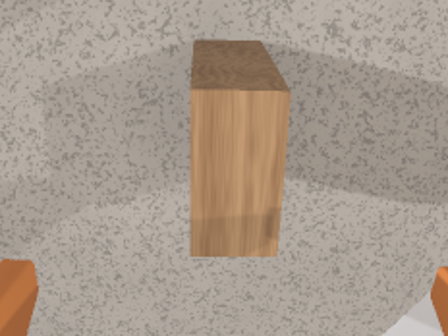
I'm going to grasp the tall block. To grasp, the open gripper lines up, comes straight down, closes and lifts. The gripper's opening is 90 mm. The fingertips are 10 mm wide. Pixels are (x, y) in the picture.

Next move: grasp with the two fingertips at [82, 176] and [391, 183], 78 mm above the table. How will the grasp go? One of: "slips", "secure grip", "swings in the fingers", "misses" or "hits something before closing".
misses
